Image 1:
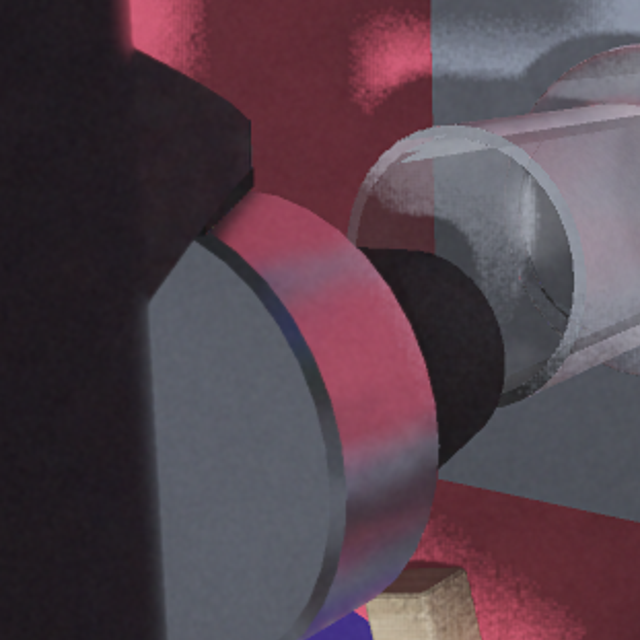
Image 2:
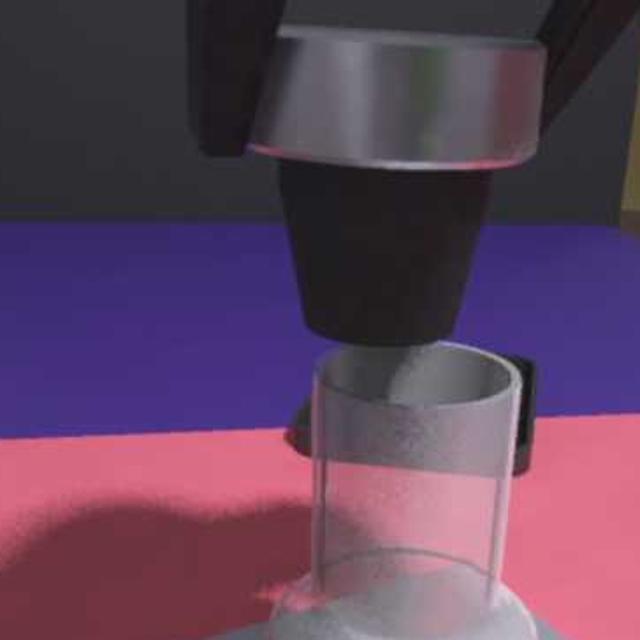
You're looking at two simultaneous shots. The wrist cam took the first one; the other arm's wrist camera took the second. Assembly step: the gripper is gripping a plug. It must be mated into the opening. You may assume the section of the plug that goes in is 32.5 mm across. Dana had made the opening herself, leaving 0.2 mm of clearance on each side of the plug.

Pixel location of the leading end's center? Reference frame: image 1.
x=419, y=350

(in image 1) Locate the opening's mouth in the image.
x=459, y=269

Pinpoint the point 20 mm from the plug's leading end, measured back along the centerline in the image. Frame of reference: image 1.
x=311, y=389

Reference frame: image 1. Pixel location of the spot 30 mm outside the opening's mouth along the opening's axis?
x=302, y=315

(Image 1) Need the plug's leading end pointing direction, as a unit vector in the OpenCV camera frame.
[0.54, -0.19, 0.82]

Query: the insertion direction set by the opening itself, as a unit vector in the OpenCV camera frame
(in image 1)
[0.54, -0.19, 0.82]

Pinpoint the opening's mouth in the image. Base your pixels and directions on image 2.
x=417, y=370

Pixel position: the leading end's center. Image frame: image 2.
x=379, y=324

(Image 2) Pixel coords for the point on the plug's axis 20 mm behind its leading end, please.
x=384, y=199

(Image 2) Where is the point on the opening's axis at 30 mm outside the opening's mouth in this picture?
x=427, y=192

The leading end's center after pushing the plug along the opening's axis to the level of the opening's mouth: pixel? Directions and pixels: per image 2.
x=377, y=378

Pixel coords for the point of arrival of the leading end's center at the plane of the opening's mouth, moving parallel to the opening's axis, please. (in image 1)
x=462, y=334

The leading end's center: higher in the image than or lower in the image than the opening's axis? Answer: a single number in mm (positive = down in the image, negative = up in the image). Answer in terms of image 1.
7.9

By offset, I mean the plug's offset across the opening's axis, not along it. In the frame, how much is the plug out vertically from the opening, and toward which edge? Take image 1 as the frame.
7.9 mm, toward the bottom edge

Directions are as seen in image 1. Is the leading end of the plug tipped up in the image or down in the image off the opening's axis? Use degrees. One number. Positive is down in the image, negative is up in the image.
0

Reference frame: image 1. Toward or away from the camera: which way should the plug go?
Toward the camera

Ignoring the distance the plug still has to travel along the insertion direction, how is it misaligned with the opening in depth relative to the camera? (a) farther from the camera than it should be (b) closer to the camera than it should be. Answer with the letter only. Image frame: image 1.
a

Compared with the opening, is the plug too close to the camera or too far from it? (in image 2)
Too close

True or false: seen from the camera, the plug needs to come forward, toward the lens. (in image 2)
False
